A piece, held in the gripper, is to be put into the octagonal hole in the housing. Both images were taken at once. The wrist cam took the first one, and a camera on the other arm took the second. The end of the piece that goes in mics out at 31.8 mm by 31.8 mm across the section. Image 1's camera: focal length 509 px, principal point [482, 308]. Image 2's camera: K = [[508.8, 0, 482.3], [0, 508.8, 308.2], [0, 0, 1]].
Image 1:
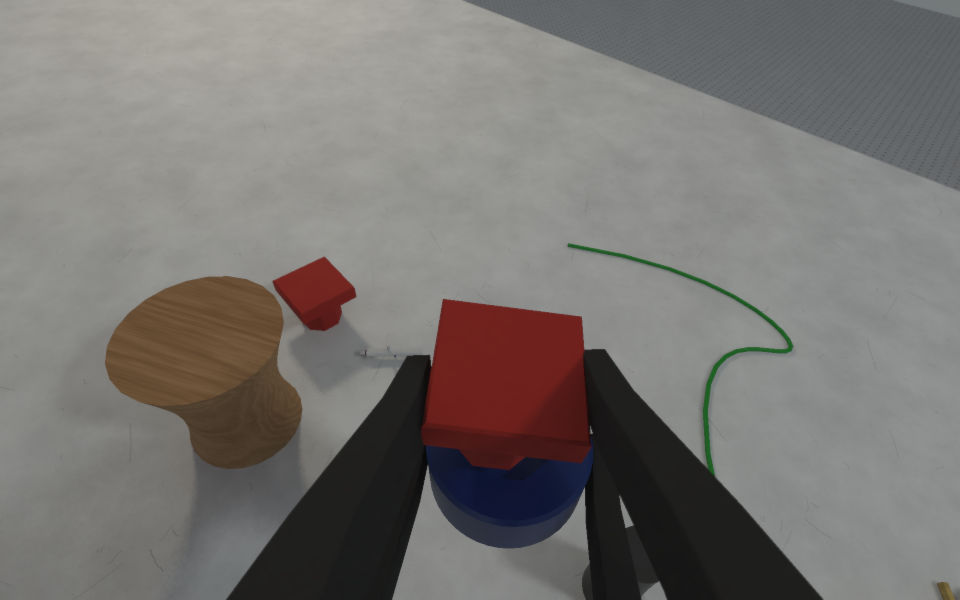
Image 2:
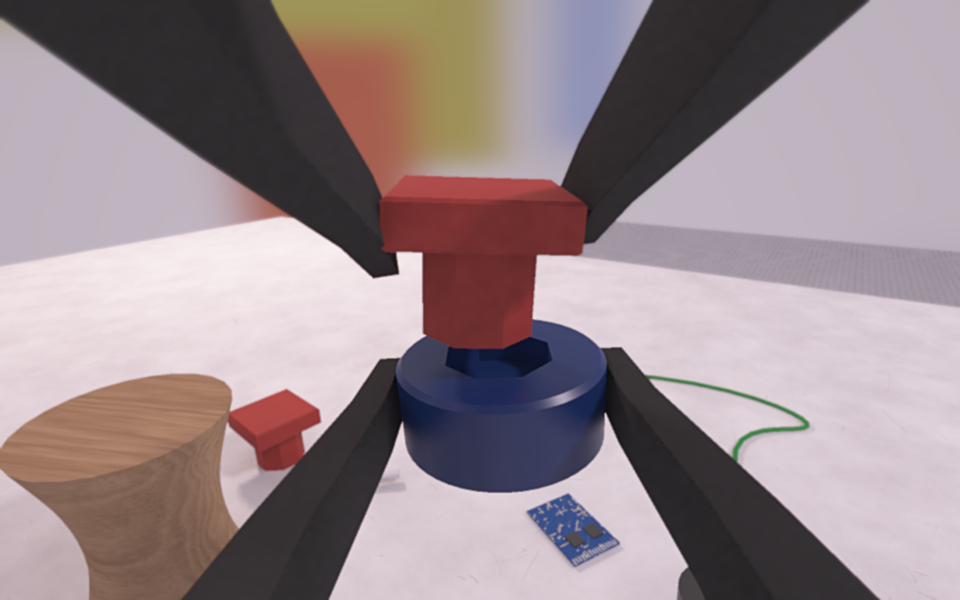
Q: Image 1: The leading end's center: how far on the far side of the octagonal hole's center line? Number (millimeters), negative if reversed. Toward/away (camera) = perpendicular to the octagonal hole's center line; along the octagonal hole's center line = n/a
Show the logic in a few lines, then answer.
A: Image 1: leading end at [493, 426], octagonal hole at [508, 438]
Image 2: leading end at [476, 326], octagonal hole at [498, 353]
Let g be the gap along the axis, d the offset away from image 1's camera, and s the offset to the right in image 1
s ≈ -6.1 mm
In image 1 it looks 3.3 mm out along the axis: 0.46 g + 0.89 d + 0.03 s = 3.3
In image 2 it looks 8.6 mm out along the axis: 0.9 g + 0.43 d = 8.6
Solving: g = 10.2 mm, d = -1.4 mm
Answer: -1.4

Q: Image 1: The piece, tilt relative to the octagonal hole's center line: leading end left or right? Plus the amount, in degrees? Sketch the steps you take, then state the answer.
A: Leading end at [493, 426]
30 mm back along its center line: [505, 384]
If it were straight, that would be at [497, 382]
The difference has a component of 8.3 px right
At about 3.05 px/mm, that's 8.3 / 3.05 = 2.7 mm
Its rear end leans asin(2.7 / 30) = 5° that way, so its leading end points left
Answer: left, 5°
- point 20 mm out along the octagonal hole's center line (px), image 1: [511, 412]
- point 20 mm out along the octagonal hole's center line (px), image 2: [494, 293]
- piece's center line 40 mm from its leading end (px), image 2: [480, 192]
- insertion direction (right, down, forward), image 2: [0.06, 0.94, 0.34]
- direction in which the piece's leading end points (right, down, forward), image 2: [-0.03, 0.94, 0.35]
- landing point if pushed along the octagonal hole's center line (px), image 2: [478, 356]
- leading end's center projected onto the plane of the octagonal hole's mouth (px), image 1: [492, 439]

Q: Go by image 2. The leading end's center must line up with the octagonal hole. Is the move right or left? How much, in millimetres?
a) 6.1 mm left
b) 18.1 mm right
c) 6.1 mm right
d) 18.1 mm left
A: c

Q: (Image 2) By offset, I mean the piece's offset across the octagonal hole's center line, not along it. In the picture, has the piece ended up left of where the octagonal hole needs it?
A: Yes
